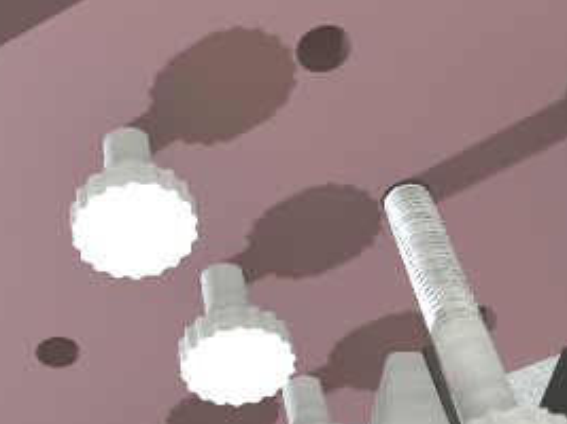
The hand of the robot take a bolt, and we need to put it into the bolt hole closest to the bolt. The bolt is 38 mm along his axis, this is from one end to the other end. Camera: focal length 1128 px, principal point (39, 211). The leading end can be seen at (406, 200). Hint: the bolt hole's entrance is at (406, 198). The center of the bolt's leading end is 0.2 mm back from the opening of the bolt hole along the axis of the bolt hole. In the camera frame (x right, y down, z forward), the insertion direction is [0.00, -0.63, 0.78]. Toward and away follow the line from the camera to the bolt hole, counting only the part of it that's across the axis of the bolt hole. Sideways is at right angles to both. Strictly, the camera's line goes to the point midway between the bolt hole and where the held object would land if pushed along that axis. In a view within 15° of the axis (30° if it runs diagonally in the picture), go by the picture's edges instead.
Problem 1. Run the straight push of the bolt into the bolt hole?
Yes. It's lined up and straight, so push it straight in.
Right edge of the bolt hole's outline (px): (430, 189)
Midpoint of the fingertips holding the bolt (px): (479, 395)
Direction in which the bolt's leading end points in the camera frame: [0.01, -0.63, 0.78]
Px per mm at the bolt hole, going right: 9.7
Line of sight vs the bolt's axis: 42°
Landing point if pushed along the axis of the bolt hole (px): (406, 199)
